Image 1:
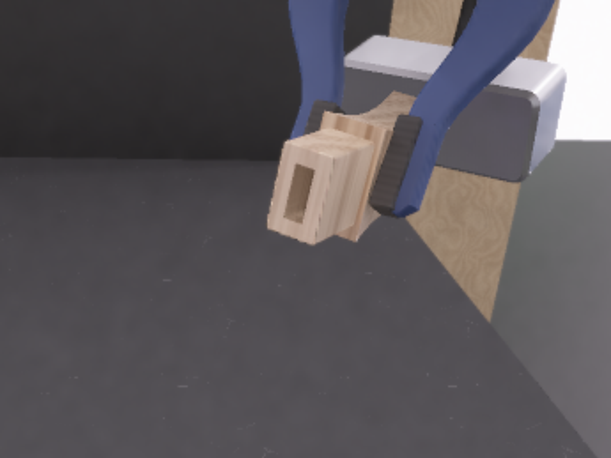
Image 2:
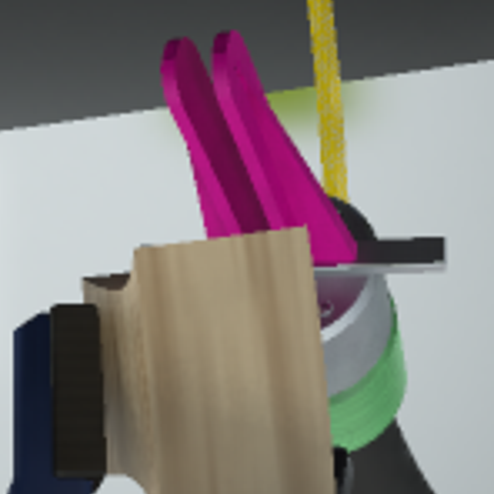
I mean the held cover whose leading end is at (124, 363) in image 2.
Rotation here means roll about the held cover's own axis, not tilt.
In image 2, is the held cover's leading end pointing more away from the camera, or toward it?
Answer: away
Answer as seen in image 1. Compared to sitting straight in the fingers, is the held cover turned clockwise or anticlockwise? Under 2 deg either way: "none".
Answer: clockwise
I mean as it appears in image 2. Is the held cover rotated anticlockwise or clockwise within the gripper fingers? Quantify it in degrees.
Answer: 6.3 deg anticlockwise
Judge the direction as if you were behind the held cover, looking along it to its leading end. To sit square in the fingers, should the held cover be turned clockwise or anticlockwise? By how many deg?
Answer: 6.3 deg clockwise
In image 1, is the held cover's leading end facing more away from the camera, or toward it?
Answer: toward
